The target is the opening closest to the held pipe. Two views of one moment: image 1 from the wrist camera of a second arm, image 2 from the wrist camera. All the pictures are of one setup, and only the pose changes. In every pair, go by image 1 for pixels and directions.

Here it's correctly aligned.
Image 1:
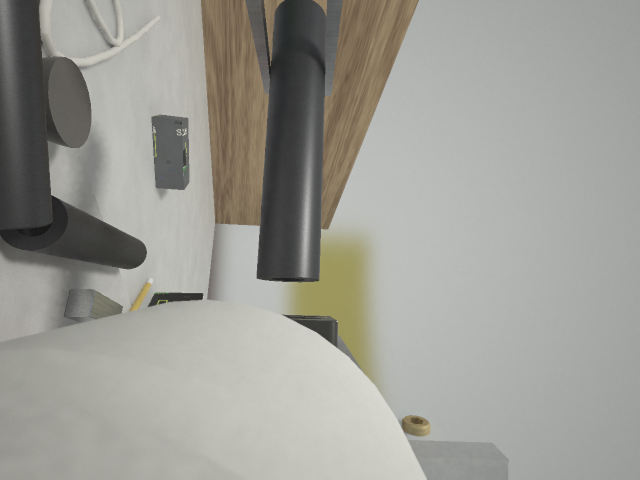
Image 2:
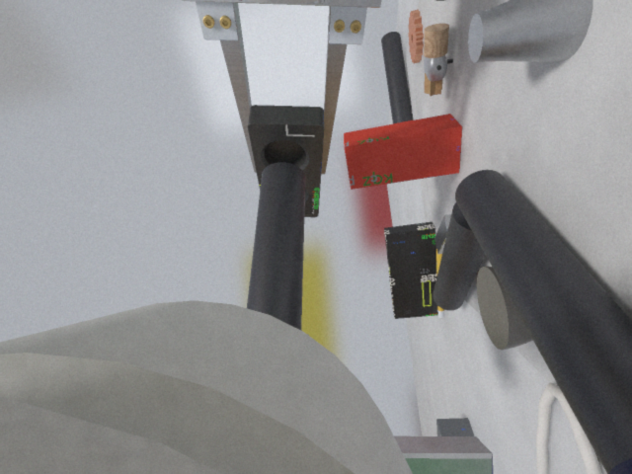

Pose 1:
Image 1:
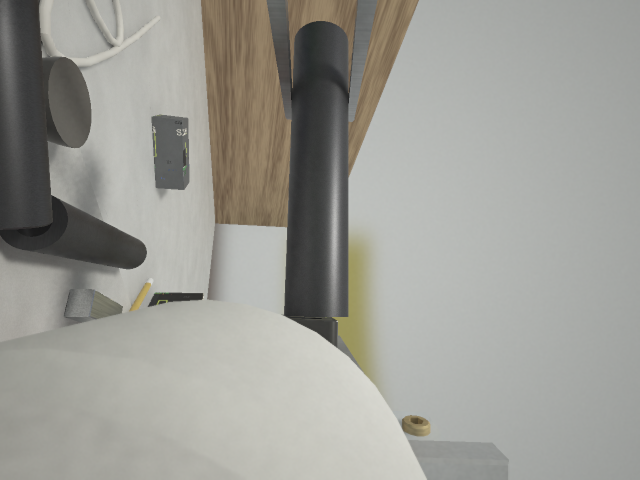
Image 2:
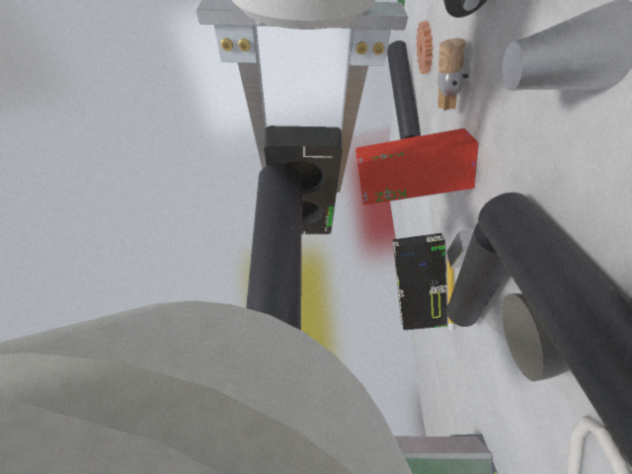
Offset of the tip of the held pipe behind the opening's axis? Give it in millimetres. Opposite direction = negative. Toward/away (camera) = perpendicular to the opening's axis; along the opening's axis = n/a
-1.3
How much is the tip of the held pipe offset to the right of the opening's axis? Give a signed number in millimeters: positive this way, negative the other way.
+12.6
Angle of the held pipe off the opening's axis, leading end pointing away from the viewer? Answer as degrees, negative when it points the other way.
0
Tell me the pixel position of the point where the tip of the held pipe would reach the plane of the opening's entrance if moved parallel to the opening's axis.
(316, 318)
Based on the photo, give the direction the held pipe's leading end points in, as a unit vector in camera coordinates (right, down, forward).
[-0.02, 0.98, -0.20]
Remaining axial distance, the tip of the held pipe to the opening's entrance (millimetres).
0.9 mm

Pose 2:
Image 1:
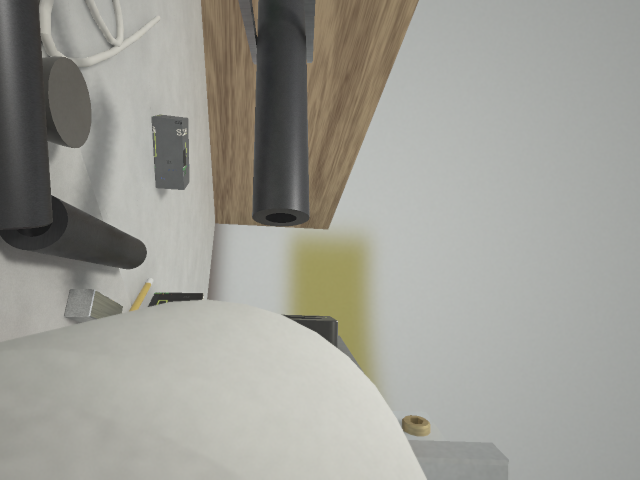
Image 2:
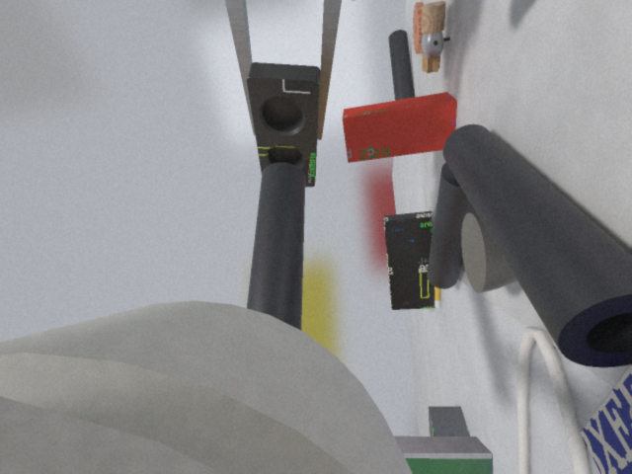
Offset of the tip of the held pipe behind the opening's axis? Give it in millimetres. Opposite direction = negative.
+9.4
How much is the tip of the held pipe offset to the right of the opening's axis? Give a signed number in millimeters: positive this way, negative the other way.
-4.6
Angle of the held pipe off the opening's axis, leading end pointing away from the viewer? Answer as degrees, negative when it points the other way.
-3
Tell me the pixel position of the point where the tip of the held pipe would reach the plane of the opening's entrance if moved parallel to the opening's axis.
(275, 316)
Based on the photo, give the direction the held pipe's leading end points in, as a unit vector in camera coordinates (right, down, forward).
[0.03, 0.97, -0.25]
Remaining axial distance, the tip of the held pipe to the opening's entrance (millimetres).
46.0 mm
